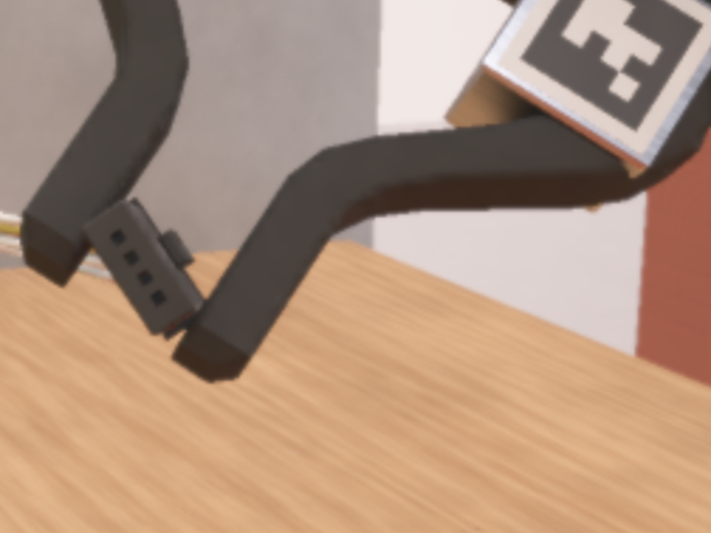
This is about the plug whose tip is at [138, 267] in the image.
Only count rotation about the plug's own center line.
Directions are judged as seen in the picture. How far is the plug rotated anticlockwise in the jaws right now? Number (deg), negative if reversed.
-23

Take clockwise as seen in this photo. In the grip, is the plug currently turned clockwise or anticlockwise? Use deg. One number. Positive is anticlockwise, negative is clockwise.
-23
